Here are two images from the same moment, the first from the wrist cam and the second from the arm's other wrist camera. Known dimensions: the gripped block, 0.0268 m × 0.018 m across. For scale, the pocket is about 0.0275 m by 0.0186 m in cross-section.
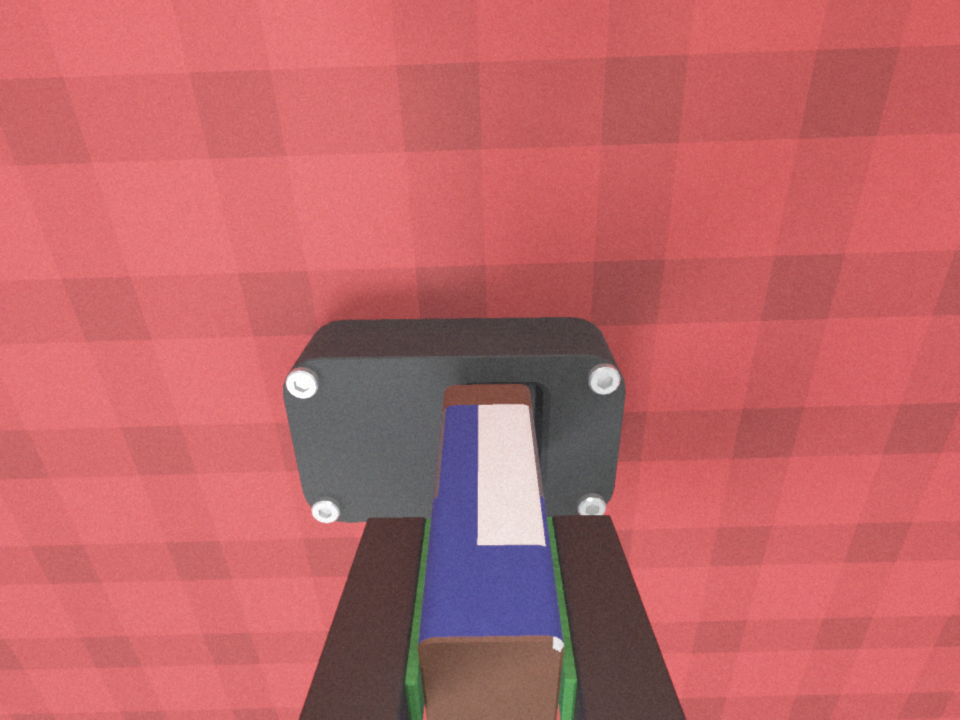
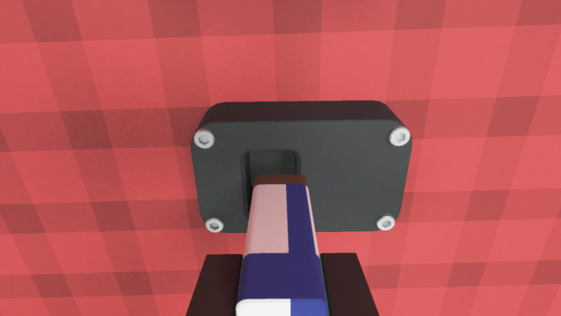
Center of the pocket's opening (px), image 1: [502, 439]
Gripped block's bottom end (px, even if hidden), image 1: [487, 434]
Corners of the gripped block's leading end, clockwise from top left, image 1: [445, 385], [528, 384], [525, 478], [451, 479]
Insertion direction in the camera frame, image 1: [0.00, -0.46, 0.89]
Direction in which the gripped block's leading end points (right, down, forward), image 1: [-0.01, -0.52, 0.86]
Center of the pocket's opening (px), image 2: [271, 186]
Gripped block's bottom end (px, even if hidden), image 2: [281, 208]
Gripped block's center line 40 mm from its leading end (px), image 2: [281, 292]
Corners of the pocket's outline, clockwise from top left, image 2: [243, 152], [297, 152], [296, 216], [247, 217]
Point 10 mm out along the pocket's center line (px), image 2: [270, 202]
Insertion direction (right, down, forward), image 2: [0.00, -0.46, 0.89]
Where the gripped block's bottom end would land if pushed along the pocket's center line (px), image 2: [280, 198]
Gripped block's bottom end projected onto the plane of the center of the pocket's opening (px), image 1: [487, 419]

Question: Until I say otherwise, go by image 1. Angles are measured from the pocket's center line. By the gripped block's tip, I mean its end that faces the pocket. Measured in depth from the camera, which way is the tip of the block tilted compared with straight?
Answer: Toward the camera

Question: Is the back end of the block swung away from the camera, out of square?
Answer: Yes

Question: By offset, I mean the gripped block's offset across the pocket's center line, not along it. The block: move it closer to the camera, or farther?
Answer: Farther

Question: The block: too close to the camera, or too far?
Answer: Too close

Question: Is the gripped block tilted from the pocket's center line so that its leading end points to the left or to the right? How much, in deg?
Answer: 0°

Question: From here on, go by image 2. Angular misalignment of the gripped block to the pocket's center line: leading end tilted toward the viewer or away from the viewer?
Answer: Away
